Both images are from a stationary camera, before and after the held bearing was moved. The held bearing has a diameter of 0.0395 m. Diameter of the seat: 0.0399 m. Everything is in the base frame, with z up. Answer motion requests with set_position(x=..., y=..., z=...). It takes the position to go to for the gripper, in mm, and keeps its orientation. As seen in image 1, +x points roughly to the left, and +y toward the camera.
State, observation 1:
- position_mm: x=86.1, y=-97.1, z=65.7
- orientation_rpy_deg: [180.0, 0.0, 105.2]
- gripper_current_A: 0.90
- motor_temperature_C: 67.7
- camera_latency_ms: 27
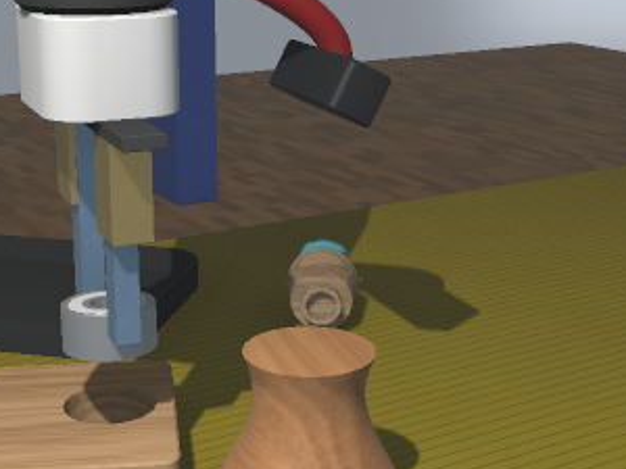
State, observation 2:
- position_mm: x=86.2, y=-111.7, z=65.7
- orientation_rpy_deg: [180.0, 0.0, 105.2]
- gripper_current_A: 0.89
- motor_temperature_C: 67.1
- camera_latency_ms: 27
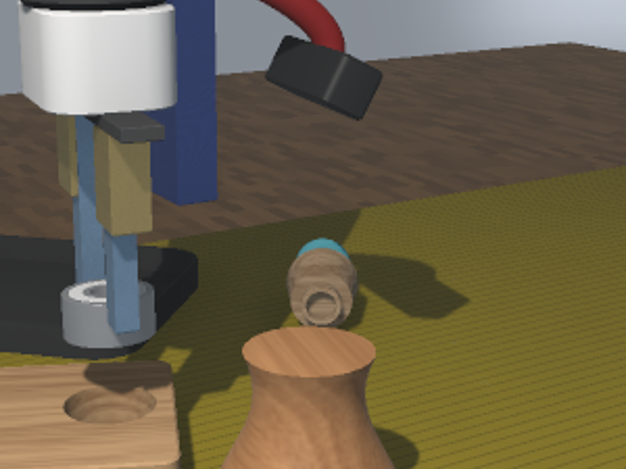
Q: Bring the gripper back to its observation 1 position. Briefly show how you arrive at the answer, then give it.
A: Now at x=86.2, y=-111.7, z=65.7
Move by x=-0.1, y=14.6, z=0.0
x: 86.2 - 0.1 = 86.1
y: -111.7 + 14.6 = -97.1
z: 65.7 + 0.0 = 65.7
Answer: set_position(x=86.1, y=-97.1, z=65.7)
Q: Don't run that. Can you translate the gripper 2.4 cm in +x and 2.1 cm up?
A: set_position(x=110.2, y=-111.7, z=86.7)
